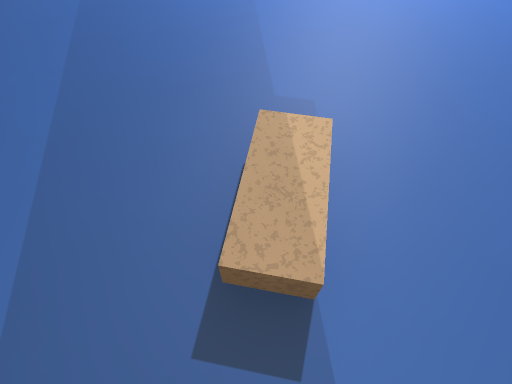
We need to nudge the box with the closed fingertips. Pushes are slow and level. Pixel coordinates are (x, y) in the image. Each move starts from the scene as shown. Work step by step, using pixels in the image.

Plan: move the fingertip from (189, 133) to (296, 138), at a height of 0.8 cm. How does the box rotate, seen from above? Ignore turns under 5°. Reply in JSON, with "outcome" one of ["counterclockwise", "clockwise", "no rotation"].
Center of mass: (283, 191)
Looking along the push, its line passes 4.6 cm left of the center of mass.
Pushing on the left turns it clockwise.
Answer: {"outcome": "clockwise"}

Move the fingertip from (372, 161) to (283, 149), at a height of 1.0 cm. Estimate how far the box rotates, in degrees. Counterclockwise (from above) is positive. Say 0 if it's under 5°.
Center of mass: (283, 191)
Looking along the push, its line passes 3.4 cm right of the center of mass.
Pushing on the right turns it counterclockwise.
Answer: 30

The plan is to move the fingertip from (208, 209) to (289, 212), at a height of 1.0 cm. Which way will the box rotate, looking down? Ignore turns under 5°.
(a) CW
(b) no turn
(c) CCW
Center of mass: (283, 191)
Looking along the push, its line passes 1.2 cm right of the center of mass.
Pushing on the right turns it counterclockwise.
Answer: c

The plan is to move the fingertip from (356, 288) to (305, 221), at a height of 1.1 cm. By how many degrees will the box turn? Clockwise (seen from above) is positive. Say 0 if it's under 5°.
Center of mass: (283, 191)
The line of the push goes through the center of mass.
The fingertip meets that side 50° from head-on, so it slides along it, and the force ends up left of the center of mass.
That turns it clockwise.
Answer: 12

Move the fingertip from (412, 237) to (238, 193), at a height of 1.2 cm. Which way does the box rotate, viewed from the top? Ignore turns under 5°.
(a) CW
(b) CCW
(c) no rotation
Center of mass: (283, 191)
Looking along the push, its line passes 0.9 cm left of the center of mass.
Pushing on the left turns it clockwise.
Answer: a

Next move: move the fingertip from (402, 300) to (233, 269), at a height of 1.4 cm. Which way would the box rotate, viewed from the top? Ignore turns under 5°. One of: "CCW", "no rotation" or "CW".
Center of mass: (283, 191)
Looking along the push, its line passes 5.1 cm left of the center of mass.
Pushing on the left turns it clockwise.
Answer: CW

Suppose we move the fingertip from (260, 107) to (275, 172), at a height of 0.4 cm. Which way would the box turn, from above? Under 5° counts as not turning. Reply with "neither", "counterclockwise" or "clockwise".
Center of mass: (283, 191)
Looking along the push, its line passes 0.1 cm right of the center of mass.
That leaves almost no lever to turn it.
Answer: neither

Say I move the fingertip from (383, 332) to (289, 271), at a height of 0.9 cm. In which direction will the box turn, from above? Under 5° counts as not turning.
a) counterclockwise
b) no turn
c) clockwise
Center of mass: (283, 191)
Looking along the push, its line passes 3.7 cm left of the center of mass.
Pushing on the left turns it clockwise.
Answer: c
